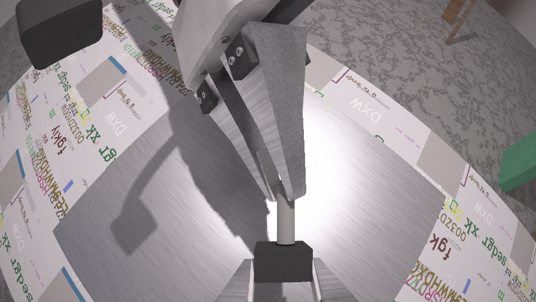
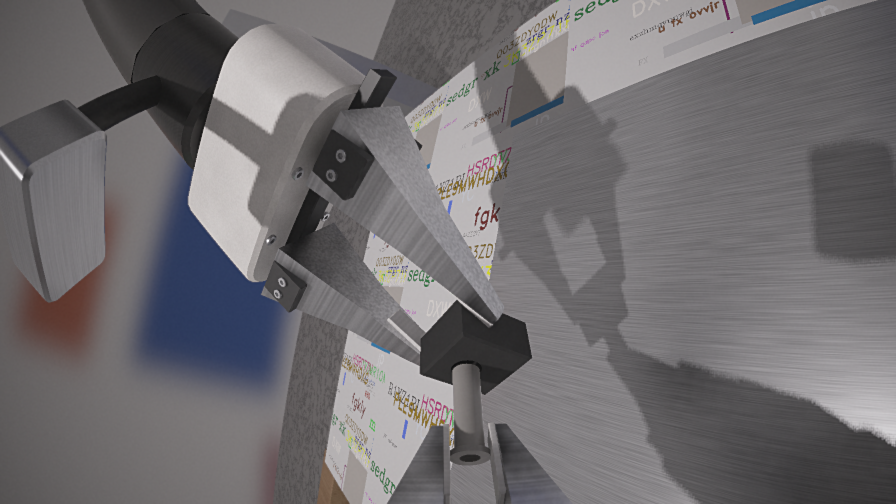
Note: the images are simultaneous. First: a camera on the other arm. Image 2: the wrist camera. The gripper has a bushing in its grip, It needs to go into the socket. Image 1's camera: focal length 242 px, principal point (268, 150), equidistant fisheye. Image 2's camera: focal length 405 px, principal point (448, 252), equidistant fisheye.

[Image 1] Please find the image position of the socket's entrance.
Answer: (285, 244)
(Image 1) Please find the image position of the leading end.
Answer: (285, 243)
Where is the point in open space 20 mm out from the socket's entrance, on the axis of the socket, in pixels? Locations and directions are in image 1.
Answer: (285, 208)
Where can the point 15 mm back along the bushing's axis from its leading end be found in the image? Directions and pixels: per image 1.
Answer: (285, 215)
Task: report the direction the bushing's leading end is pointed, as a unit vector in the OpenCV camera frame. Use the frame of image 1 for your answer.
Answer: [0.00, 0.97, -0.24]
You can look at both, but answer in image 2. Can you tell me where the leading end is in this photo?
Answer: (466, 371)
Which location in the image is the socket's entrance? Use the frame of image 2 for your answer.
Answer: (466, 369)
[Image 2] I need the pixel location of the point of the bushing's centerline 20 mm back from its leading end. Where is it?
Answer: (468, 420)
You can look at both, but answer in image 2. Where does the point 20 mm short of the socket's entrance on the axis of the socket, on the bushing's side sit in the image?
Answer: (469, 418)
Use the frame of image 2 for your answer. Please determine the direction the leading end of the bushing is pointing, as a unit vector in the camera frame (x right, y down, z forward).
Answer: [-0.01, -0.63, 0.78]
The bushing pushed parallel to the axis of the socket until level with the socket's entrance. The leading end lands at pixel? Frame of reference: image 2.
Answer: (465, 369)
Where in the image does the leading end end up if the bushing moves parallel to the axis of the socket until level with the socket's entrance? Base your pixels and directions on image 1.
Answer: (285, 244)
